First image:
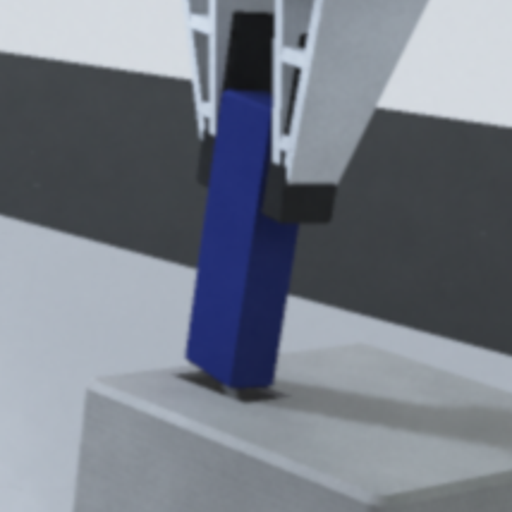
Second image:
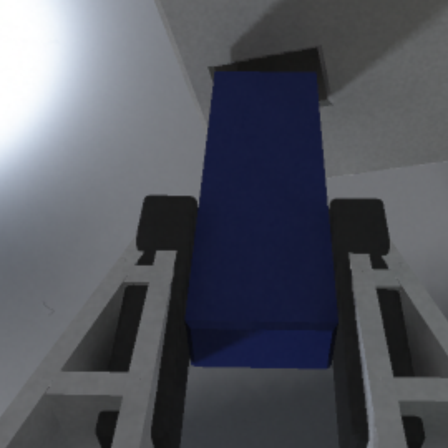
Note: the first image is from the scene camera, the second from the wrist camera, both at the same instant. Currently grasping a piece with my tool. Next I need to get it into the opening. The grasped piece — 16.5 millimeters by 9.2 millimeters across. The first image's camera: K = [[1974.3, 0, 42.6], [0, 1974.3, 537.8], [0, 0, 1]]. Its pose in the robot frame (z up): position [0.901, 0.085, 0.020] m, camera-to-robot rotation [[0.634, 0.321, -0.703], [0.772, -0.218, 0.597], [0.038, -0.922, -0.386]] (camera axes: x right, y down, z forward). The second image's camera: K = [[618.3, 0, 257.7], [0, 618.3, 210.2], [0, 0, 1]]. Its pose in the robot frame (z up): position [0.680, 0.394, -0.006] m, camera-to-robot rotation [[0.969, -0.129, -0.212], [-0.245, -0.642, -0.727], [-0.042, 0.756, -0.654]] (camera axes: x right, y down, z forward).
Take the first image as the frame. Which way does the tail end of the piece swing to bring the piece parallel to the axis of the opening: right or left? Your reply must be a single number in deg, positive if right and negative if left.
-1
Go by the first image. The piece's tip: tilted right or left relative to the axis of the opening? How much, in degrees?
left, 1 degree
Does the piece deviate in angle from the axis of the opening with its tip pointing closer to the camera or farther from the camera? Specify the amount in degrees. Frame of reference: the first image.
farther, 2 degrees
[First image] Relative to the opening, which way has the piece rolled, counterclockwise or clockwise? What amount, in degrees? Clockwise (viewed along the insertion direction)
clockwise, 14 degrees
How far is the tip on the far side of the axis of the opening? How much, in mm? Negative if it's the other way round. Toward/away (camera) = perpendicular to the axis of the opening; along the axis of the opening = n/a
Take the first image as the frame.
0.7
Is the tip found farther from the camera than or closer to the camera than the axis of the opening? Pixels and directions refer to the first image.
farther
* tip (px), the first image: (227, 374)
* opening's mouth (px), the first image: (230, 385)
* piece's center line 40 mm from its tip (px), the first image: (261, 155)
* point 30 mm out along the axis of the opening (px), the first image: (252, 221)
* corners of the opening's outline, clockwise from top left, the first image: (176, 375), (216, 370), (285, 395), (245, 401)
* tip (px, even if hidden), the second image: (265, 93)
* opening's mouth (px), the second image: (271, 85)
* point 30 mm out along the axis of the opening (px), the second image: (261, 210)
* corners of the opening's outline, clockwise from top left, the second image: (213, 69), (317, 49), (328, 102), (229, 118)
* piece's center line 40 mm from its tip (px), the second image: (262, 281)
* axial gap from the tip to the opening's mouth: 1.9 mm
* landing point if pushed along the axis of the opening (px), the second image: (265, 87)
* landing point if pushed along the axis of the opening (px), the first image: (226, 384)
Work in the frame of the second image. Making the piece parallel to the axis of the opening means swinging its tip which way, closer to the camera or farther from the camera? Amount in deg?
0 degrees
